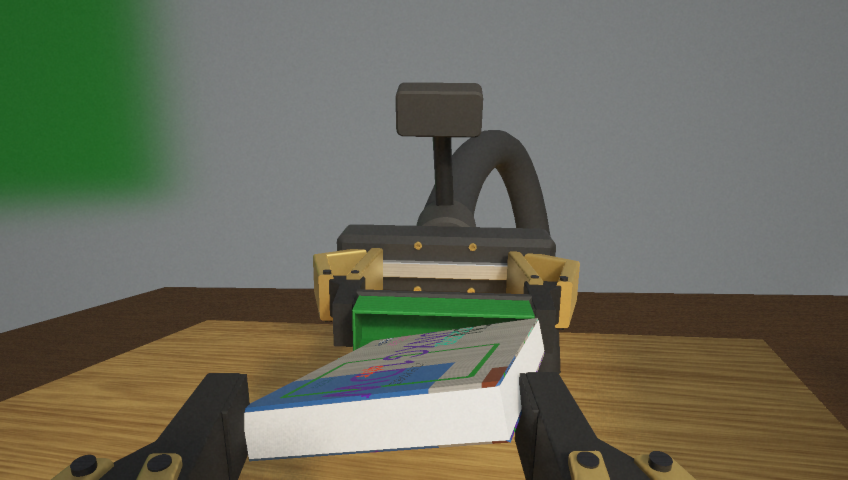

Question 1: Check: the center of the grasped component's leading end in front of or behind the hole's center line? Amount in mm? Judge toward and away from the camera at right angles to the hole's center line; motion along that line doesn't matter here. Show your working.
Leading end at (455, 346), hole at (442, 337)
Gap along the axis ≈ 11.7 mm
Pushed straight in, it lands at (455, 334)
Its miss has a component of 3.3 px toward the viewer
Scale that way ≈ 2.13 px/mm
Offset = 3.3 / 2.13 = 1.5 mm
Answer: In front, 1.5 mm
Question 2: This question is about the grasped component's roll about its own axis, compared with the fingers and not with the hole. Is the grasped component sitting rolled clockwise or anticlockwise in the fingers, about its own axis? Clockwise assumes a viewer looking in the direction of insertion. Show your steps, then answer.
Across its leading end, its midline runs from (453, 331) to (458, 360)
Square in the fingers, that would run from (456, 331) to (455, 360)
So it's rolled about 11° anticlockwise
Answer: Anticlockwise
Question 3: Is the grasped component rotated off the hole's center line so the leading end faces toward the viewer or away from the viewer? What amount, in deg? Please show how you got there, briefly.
Leading end at (455, 346)
50 mm back along its center line: (419, 377)
If it were straight, that would be at (457, 414)
The difference has a component of 31.5 px toward the viewer
At about 2.76 px/mm, that's 31.5 / 2.76 = 11.4 mm
Its rear end leans asin(11.4 / 50) = 13° that way, so its leading end points away from the viewer
Answer: Away, 13°
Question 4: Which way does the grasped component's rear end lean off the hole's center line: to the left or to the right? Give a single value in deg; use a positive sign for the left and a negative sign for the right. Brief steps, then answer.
Leading end at (455, 346)
50 mm back along its center line: (419, 377)
If it were straight, that would be at (457, 414)
The difference has a component of 38.1 px to the left
At about 3.08 px/mm, that's 38.1 / 3.08 = 12.4 mm
Its rear end leans asin(12.4 / 50) = 14° that way, so its leading end points to the right
Answer: 14
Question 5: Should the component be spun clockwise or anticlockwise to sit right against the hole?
clockwise
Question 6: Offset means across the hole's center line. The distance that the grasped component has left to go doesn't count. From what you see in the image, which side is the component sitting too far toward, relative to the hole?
The right
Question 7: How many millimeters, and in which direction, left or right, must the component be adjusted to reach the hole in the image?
5.9 mm, left
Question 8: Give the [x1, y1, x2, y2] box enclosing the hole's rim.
[355, 313, 531, 361]
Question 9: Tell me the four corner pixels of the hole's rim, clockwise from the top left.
(355, 313), (531, 318), (529, 361), (355, 355)
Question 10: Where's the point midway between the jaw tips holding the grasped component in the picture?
(384, 407)
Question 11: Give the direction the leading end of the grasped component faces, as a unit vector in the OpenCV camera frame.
[0.30, 0.00, 0.95]
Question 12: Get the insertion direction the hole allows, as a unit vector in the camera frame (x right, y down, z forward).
[0.05, -0.24, 0.97]
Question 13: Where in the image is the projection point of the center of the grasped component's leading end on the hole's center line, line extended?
(441, 349)
